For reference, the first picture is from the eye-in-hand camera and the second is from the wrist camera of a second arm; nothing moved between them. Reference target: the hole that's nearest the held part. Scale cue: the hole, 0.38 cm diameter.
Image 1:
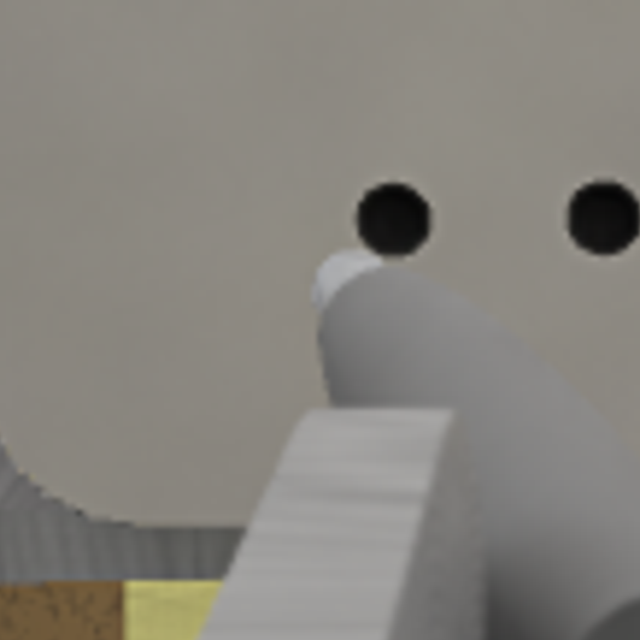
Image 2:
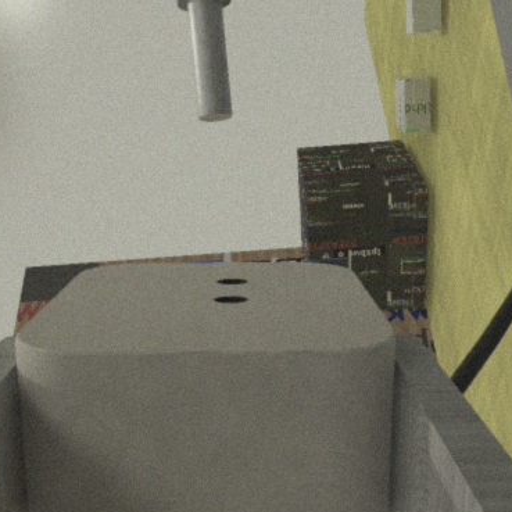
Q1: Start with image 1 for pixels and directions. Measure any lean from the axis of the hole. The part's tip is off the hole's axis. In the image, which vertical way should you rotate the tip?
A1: Up

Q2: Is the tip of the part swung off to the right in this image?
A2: No.

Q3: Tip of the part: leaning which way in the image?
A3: Left

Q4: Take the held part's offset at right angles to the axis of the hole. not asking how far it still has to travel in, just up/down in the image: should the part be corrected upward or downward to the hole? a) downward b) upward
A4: a
